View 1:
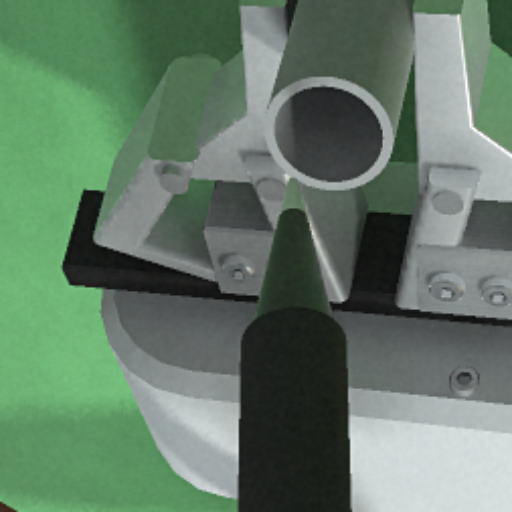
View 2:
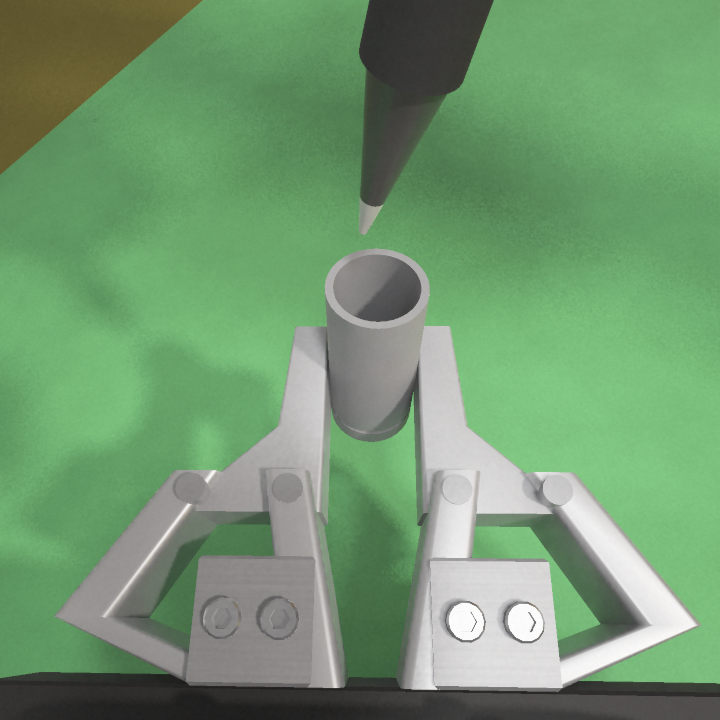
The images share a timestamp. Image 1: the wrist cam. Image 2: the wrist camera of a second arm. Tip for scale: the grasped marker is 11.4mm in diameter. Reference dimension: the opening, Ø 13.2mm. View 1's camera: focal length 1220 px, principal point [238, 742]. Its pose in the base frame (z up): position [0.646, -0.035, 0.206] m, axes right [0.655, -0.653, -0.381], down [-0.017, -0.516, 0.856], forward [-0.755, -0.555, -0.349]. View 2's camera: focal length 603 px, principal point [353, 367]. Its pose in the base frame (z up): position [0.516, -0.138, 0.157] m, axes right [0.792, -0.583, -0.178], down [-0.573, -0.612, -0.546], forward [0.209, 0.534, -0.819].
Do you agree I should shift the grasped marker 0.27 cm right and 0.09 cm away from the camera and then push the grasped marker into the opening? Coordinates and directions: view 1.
Not yet. Tilt the grasped marker's tail end 11° left and 3° away from the camera, pivoting on its leading end. Then make that move, and slide it straight in.
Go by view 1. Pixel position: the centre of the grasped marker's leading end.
[292, 181]
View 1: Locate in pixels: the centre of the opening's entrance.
[328, 136]
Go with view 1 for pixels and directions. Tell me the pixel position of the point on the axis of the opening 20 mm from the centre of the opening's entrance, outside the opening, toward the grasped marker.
[296, 260]
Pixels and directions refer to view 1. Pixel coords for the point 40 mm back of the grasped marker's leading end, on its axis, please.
[294, 463]
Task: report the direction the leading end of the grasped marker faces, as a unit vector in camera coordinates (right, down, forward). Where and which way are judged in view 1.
[0.01, -0.91, 0.42]
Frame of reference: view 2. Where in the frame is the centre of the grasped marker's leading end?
[362, 231]
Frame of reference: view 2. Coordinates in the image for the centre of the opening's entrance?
[377, 286]
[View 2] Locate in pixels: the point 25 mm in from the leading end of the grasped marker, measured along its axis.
[413, 58]
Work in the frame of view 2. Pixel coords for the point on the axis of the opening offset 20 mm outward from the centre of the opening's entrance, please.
[383, 178]
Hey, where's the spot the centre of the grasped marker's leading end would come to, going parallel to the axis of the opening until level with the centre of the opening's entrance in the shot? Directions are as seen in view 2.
[361, 278]
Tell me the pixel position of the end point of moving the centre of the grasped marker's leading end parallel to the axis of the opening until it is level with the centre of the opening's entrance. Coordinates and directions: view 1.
[308, 123]
